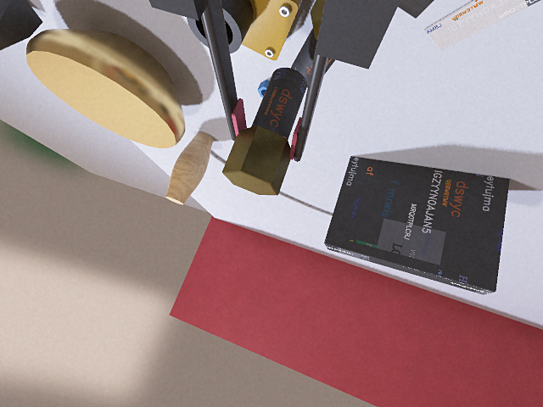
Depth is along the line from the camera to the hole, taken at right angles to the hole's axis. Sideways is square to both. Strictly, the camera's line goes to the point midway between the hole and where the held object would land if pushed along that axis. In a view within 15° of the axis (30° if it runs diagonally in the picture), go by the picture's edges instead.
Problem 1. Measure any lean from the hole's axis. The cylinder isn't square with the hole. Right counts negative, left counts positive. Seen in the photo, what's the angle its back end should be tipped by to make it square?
2°
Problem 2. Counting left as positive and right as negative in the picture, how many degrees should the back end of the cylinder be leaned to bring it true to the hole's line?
2°
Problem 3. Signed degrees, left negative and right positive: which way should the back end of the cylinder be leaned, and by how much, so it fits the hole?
-2°
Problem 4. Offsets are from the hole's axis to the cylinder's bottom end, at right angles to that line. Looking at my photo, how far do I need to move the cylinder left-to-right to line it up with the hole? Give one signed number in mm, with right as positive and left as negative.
-44.1 mm
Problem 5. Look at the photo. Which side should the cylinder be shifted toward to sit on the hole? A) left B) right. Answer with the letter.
A
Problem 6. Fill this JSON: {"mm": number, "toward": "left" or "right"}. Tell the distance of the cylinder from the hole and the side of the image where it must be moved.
{"mm": 44.1, "toward": "left"}
